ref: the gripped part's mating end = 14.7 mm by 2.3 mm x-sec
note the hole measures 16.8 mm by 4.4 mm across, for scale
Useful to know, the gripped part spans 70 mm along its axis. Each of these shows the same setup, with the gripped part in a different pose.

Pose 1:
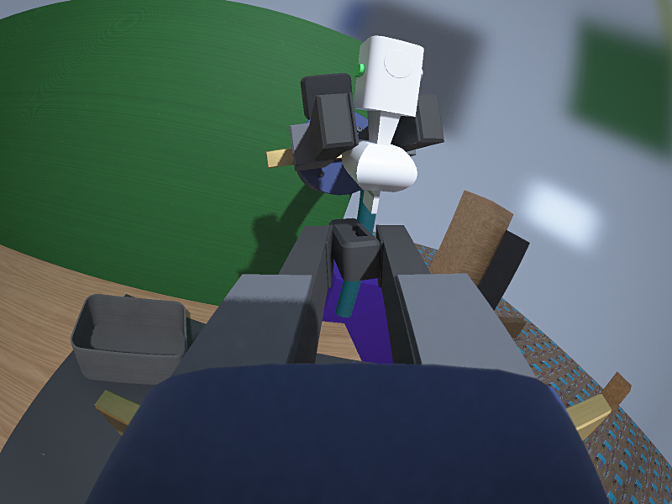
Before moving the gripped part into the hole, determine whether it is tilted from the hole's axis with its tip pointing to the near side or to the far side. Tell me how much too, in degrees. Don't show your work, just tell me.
Far side, 8°
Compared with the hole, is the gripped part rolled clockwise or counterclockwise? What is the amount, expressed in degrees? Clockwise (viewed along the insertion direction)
0°
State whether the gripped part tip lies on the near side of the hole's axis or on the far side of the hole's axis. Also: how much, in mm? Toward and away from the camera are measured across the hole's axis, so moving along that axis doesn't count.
Far side, 2 mm
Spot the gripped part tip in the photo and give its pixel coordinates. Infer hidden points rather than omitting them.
[369, 207]

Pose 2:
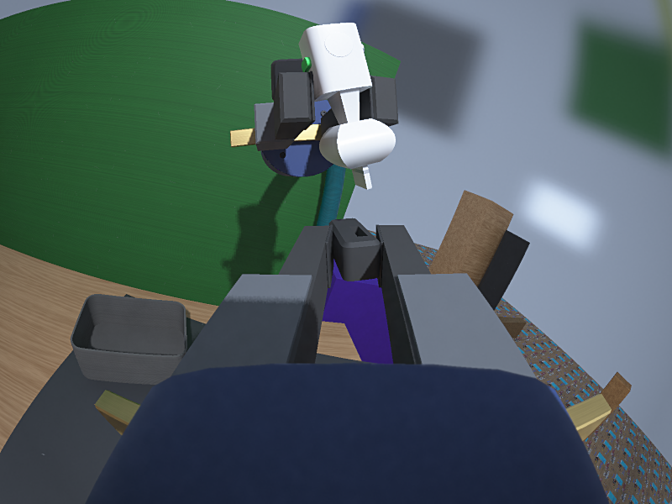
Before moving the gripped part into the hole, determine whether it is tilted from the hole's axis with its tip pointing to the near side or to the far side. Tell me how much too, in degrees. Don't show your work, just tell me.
Far side, 7°
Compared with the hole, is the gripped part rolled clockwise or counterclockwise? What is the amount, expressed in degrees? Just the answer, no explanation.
Counterclockwise, 6°
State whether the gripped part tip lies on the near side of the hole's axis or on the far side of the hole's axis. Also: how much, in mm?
Far side, 4 mm
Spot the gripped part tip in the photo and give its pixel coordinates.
[363, 186]

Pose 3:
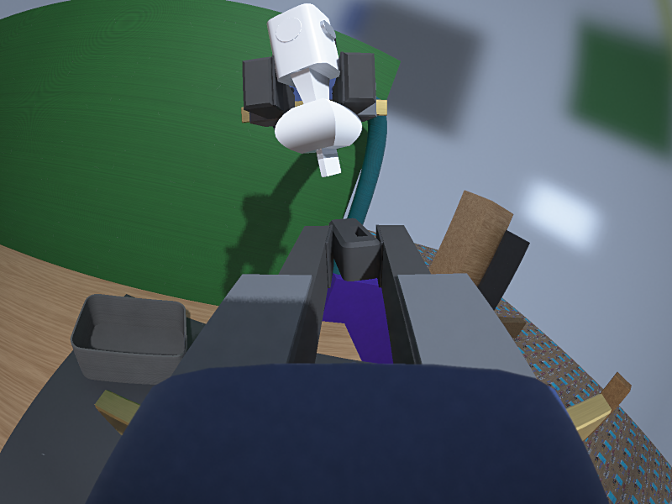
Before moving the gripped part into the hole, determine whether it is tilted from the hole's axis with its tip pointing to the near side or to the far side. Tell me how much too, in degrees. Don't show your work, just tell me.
Near side, 2°
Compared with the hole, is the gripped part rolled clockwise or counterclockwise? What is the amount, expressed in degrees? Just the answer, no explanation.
Clockwise, 31°
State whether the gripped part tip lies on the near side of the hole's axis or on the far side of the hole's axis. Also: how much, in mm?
Near side, 7 mm
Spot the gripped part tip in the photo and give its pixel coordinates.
[332, 174]

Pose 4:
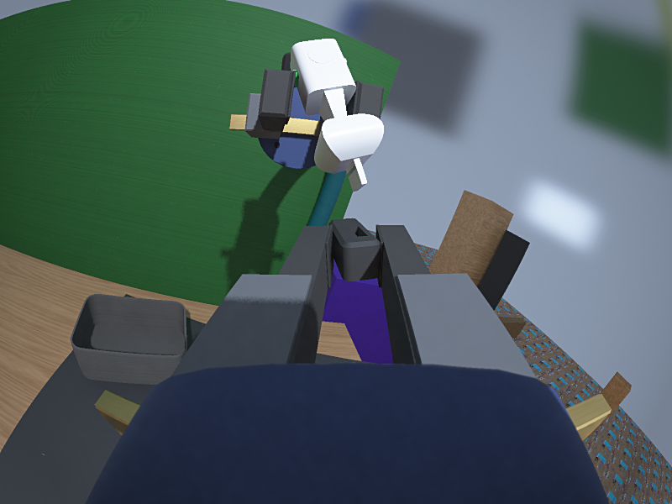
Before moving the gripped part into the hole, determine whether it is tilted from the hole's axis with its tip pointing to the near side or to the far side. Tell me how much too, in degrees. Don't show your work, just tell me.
Near side, 15°
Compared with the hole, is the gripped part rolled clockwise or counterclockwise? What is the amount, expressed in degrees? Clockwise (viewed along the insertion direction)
Counterclockwise, 4°
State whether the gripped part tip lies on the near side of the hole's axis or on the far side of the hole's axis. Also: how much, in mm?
Near side, 5 mm
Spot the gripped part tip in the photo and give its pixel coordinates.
[359, 187]

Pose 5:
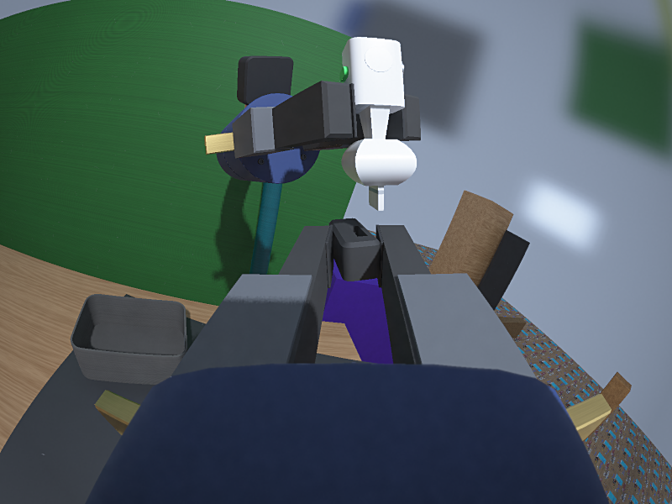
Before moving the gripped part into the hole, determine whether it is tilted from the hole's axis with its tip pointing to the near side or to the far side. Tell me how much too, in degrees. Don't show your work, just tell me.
0°
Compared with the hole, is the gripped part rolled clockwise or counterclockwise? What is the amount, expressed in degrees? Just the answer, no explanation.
Clockwise, 1°
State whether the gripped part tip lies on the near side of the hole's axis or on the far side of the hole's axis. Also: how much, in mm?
Near side, 1 mm
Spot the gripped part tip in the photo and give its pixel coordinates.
[375, 207]

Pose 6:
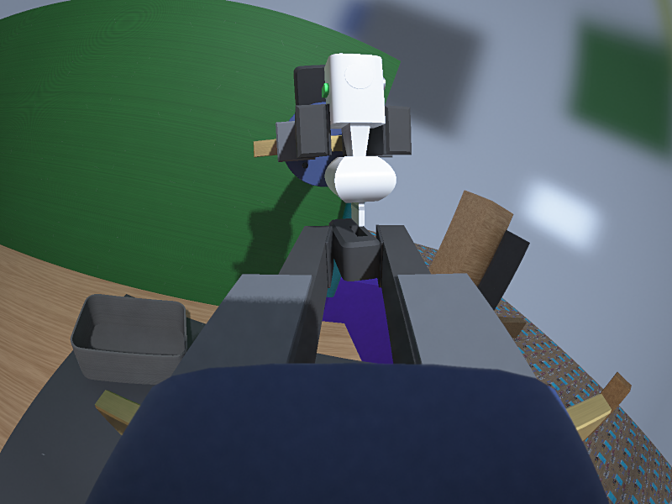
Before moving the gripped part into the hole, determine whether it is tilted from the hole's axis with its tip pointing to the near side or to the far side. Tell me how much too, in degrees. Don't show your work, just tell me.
0°
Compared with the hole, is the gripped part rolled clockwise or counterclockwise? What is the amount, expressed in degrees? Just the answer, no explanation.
0°
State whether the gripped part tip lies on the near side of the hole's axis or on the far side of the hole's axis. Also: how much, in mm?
0 mm
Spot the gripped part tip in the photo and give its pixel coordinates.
[357, 222]

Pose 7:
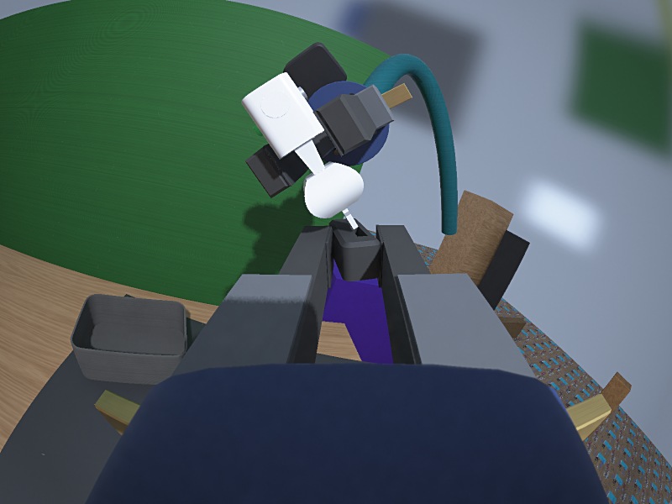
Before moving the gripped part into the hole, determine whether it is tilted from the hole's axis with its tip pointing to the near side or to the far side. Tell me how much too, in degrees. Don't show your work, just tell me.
Far side, 8°
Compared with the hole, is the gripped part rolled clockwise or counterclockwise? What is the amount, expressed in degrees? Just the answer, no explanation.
Clockwise, 2°
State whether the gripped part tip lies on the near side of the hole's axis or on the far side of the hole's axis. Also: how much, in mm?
Far side, 4 mm
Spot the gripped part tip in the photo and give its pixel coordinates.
[352, 223]

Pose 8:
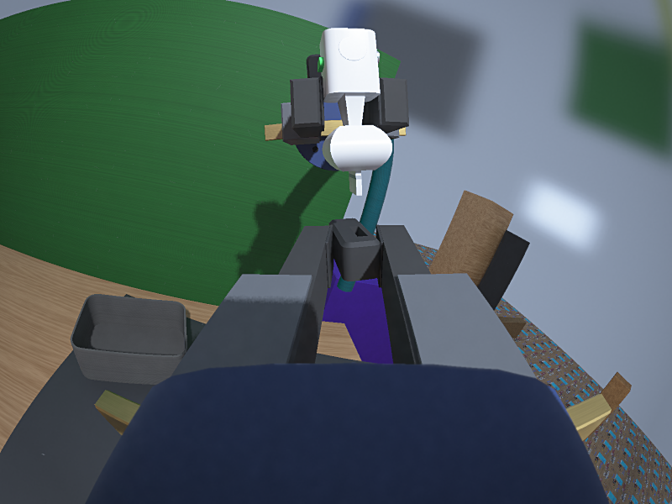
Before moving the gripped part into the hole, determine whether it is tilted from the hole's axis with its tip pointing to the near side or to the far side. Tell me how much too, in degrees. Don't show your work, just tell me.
Far side, 1°
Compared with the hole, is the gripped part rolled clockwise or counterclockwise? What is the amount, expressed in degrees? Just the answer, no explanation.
Clockwise, 1°
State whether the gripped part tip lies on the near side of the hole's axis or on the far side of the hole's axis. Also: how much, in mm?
Far side, 2 mm
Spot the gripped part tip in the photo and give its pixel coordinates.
[355, 193]
